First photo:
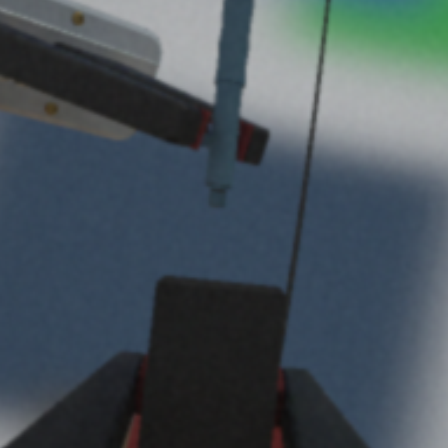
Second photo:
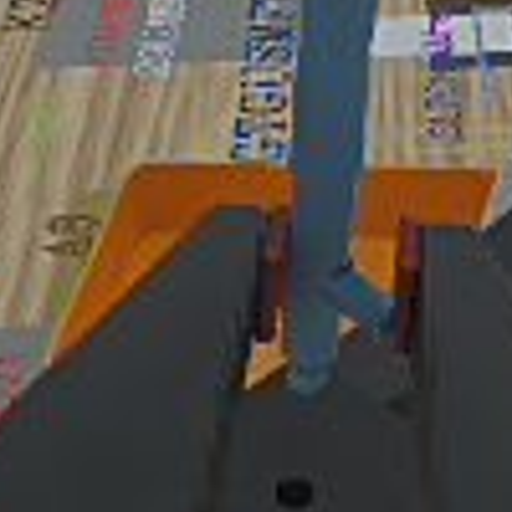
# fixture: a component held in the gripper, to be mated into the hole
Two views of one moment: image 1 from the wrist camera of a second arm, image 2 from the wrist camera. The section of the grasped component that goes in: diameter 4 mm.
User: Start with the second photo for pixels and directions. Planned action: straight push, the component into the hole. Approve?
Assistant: Yes. It's lined up and straight, so push it straight in.
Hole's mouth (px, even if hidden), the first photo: [209, 281]
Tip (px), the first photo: [216, 206]
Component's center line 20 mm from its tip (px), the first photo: [225, 124]
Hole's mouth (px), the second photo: [294, 493]
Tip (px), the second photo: [305, 380]
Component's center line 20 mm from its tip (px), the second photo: [318, 240]
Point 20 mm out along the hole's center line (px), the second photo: [305, 365]
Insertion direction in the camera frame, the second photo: [-0.10, 0.86, 0.49]
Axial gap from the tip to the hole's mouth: 17.8 mm
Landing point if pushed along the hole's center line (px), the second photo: [296, 493]
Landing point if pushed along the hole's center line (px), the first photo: [208, 281]
